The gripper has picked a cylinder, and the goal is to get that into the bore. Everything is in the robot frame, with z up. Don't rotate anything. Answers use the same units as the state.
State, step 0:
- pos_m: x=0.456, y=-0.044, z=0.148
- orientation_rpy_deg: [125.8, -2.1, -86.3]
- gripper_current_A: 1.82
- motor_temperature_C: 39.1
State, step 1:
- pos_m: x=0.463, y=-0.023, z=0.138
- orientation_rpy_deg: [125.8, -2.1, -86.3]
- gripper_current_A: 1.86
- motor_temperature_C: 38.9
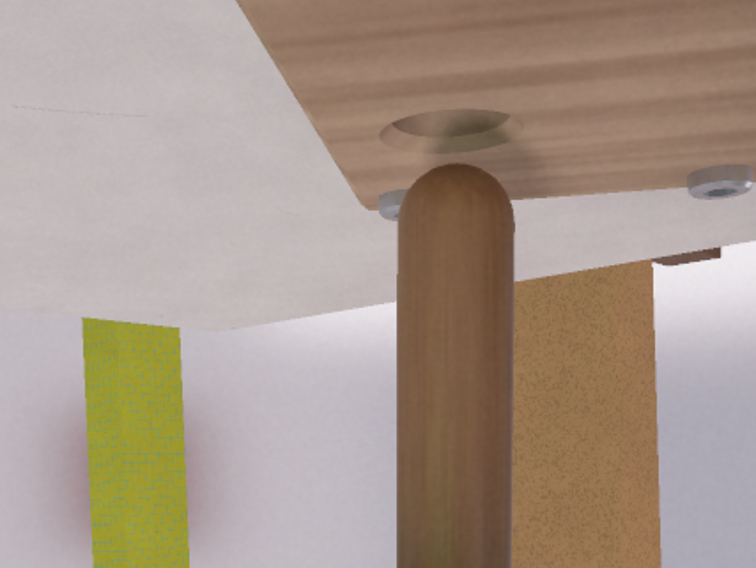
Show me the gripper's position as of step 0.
x=0.456, y=-0.044, z=0.148
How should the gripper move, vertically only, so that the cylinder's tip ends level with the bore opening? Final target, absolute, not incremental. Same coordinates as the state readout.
x=0.463, y=-0.023, z=0.134
